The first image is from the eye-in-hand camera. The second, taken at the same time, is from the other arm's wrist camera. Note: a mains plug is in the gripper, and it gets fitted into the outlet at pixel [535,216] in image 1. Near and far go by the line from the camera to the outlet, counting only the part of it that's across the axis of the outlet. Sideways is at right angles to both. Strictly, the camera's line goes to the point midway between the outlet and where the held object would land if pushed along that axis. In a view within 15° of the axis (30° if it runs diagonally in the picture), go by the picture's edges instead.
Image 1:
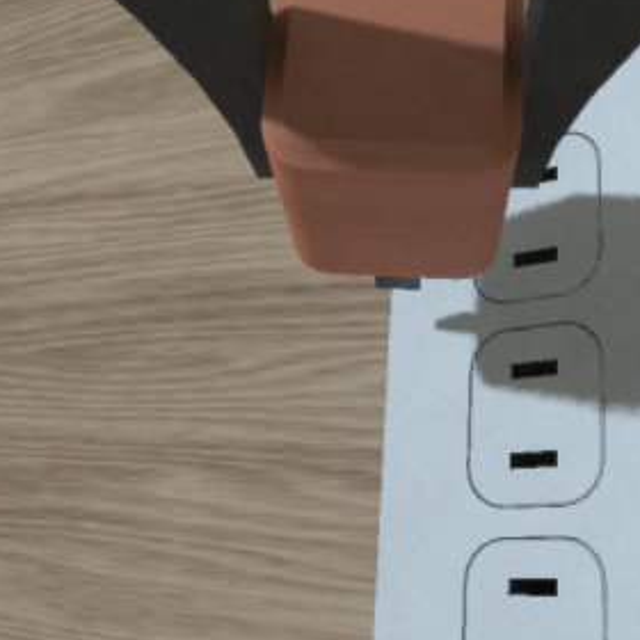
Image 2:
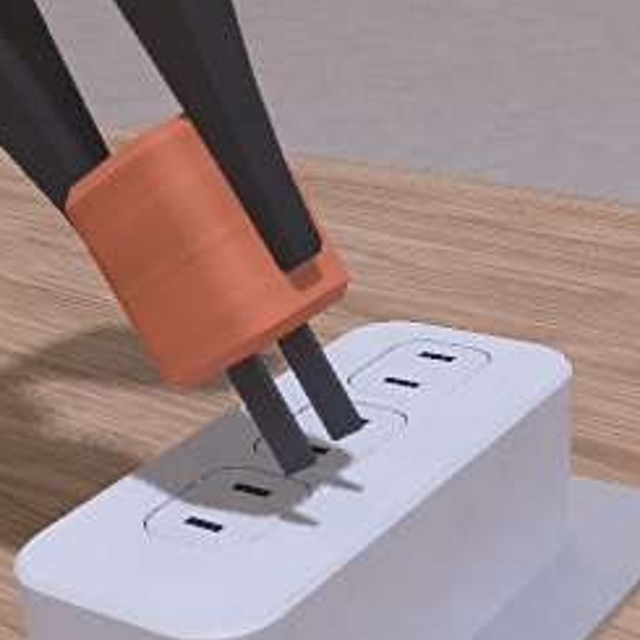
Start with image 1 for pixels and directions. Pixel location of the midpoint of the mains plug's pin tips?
(400, 244)

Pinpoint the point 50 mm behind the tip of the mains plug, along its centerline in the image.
(395, 61)

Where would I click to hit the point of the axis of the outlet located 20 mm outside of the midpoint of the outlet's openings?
(469, 164)

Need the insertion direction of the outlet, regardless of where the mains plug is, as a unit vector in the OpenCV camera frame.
[0.53, 0.29, 0.79]

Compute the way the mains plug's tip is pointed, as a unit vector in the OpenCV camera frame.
[0.01, 0.33, 0.94]

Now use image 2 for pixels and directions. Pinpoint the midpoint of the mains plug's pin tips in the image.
(326, 451)

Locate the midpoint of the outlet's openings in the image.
(228, 507)

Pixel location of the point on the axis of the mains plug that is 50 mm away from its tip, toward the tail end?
(159, 158)

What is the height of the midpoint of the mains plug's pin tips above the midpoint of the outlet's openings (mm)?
11.0 mm

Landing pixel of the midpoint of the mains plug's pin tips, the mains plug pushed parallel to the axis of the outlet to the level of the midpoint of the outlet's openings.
(331, 514)

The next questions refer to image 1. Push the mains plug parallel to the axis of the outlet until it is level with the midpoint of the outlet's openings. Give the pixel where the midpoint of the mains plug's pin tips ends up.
(438, 267)

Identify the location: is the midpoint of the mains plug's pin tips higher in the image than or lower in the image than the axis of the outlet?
Lower

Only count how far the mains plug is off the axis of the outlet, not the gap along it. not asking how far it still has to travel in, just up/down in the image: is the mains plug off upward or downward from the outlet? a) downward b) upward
a

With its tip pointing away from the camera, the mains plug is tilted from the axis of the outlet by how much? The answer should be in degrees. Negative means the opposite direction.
25

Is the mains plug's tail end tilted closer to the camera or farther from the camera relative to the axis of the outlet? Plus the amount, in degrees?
Closer, 25°

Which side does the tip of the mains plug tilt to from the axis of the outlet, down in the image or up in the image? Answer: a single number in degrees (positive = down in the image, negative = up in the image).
20

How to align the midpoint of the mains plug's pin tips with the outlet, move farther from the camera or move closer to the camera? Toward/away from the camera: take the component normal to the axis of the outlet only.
Closer

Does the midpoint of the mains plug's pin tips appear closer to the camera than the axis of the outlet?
No

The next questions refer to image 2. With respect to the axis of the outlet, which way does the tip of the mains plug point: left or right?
Right
